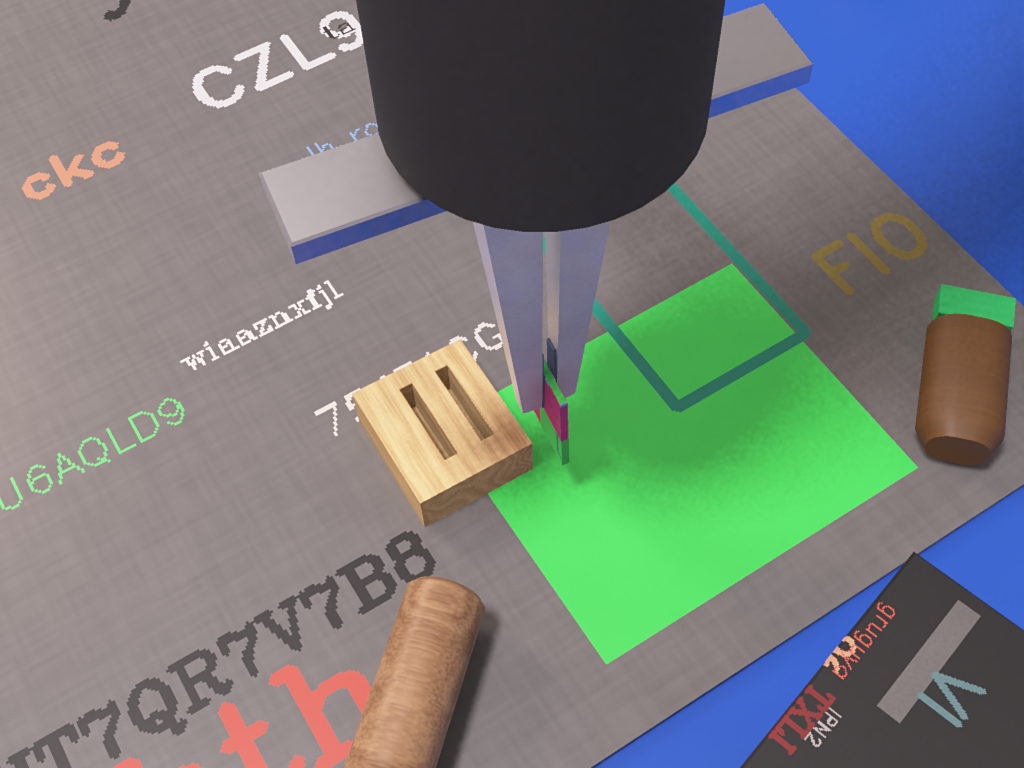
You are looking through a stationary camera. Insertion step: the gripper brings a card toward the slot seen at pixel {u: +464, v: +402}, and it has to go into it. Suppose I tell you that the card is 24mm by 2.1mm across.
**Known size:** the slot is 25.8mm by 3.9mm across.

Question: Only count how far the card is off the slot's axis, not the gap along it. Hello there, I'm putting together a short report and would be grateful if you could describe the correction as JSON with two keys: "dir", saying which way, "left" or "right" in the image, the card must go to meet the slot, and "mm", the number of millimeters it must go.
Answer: {"dir": "left", "mm": 22.0}
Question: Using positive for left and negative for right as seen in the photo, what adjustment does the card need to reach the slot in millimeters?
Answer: +22.0 mm
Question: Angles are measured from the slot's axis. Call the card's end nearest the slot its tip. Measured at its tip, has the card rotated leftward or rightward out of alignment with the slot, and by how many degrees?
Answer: Rightward, 1.6°
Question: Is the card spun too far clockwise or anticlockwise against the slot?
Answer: clockwise
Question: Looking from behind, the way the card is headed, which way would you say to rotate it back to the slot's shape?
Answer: Counterclockwise.
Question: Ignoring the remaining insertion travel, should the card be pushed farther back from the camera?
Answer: Yes.
